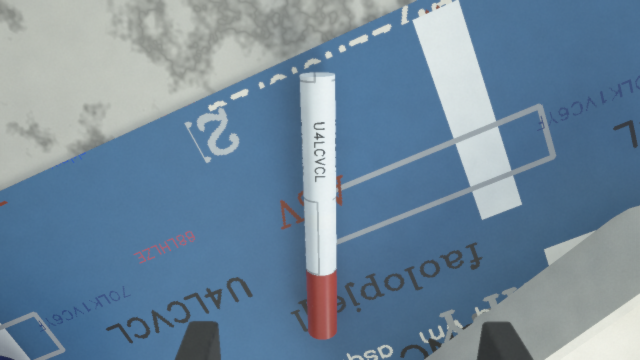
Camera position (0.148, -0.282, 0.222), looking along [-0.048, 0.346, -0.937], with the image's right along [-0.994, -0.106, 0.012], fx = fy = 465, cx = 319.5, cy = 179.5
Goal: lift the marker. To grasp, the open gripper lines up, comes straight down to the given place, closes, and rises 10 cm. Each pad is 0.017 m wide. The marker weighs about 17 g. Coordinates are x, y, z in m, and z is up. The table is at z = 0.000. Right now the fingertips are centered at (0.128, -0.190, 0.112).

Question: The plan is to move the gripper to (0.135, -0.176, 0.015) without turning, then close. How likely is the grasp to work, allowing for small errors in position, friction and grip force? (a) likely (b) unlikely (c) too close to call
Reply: b

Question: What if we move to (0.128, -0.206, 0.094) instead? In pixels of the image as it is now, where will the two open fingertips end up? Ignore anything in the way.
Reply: (233, 267) and (470, 268)

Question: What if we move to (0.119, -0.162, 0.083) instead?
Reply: (256, 357) and (458, 357)
